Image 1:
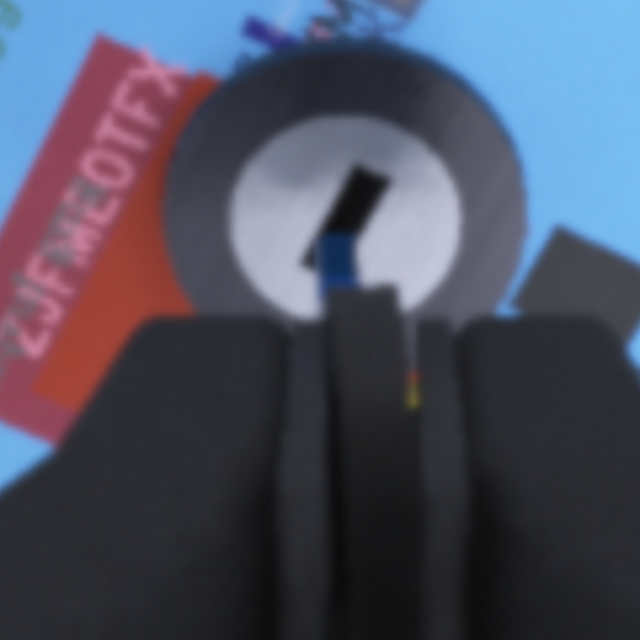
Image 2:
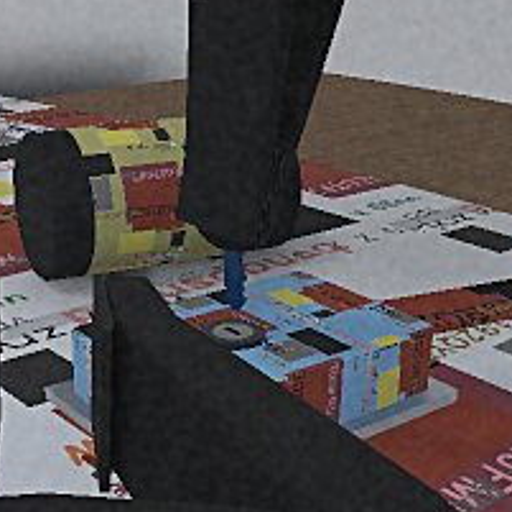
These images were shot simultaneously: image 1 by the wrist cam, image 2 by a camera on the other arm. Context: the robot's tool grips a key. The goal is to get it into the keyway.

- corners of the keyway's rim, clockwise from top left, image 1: (354, 161), (394, 179), (336, 282), (297, 264)
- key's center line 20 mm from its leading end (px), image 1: (355, 447)

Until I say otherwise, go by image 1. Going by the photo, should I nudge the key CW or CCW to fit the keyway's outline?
Nudge it 27.3° CW.
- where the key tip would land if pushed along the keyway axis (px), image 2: (236, 331)
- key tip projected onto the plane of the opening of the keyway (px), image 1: (335, 203)
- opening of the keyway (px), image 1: (345, 222)
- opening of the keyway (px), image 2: (232, 331)
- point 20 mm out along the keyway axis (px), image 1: (342, 388)

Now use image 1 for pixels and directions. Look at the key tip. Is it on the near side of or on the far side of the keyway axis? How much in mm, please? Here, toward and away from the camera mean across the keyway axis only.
1.1 mm to the near side

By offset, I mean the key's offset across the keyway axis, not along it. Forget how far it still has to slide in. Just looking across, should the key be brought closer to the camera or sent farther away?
farther away
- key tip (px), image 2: (237, 308)
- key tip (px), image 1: (334, 259)
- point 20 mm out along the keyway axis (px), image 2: (233, 268)
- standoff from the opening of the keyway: 7.3 mm

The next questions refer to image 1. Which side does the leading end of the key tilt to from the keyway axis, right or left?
left

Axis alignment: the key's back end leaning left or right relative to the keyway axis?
right
